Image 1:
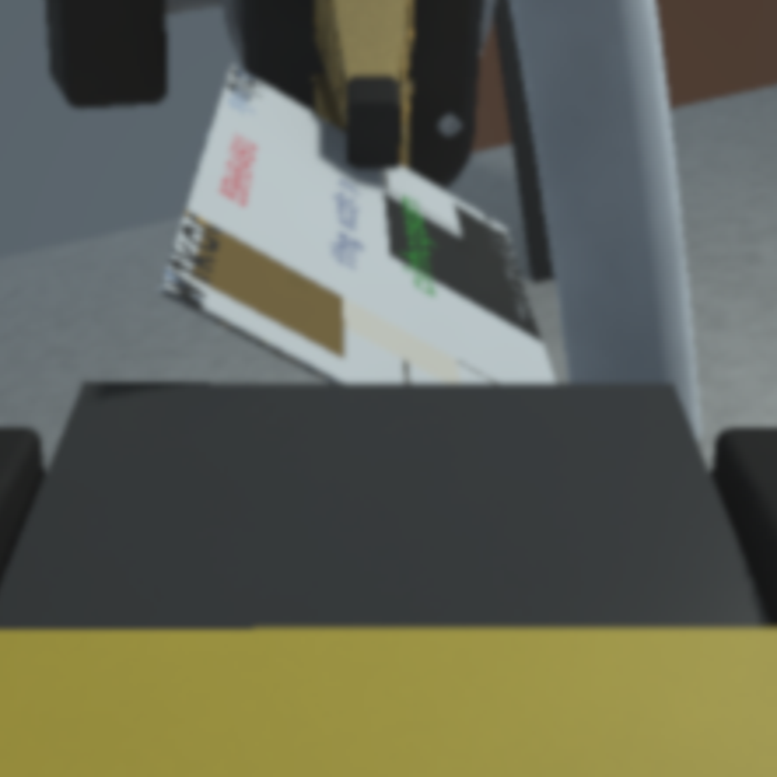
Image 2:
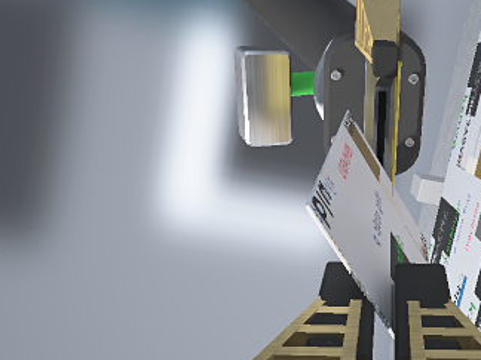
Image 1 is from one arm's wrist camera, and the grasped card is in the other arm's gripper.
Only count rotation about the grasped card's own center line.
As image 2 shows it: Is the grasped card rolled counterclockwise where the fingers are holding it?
yes
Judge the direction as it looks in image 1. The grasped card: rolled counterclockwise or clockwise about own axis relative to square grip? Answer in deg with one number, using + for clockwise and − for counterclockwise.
31
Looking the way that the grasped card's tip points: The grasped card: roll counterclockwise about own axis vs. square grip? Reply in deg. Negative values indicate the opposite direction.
31
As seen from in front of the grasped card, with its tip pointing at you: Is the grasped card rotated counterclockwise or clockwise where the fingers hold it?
clockwise
